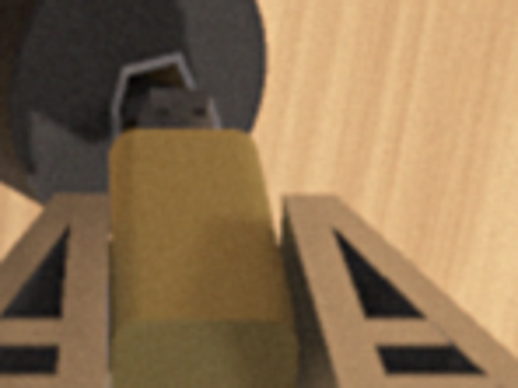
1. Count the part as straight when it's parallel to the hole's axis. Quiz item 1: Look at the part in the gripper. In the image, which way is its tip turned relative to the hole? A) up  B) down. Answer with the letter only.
A

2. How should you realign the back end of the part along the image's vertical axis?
Tilt it up

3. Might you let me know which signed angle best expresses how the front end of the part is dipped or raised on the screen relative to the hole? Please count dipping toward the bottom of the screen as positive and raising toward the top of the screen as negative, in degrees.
-22°

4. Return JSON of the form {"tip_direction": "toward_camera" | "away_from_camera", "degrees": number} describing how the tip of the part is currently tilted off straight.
{"tip_direction": "away_from_camera", "degrees": 27}

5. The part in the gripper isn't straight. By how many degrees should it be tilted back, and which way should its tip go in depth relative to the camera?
27°, tip toward the camera

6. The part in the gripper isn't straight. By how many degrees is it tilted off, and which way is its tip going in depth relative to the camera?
27°, tip away from the camera

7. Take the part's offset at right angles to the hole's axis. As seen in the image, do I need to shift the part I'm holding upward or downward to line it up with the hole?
upward

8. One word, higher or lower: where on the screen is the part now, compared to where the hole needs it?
lower

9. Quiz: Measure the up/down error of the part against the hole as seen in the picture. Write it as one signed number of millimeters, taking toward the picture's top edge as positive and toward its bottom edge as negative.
-1 mm
